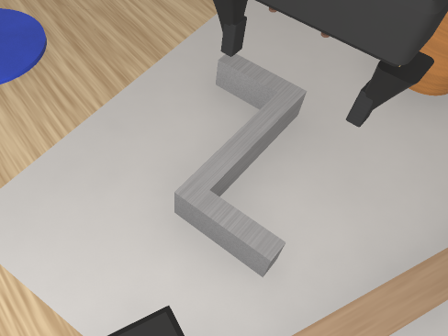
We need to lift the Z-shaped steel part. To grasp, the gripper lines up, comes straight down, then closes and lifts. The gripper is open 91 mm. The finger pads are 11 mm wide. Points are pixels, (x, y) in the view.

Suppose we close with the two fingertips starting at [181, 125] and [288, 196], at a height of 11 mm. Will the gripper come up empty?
No.
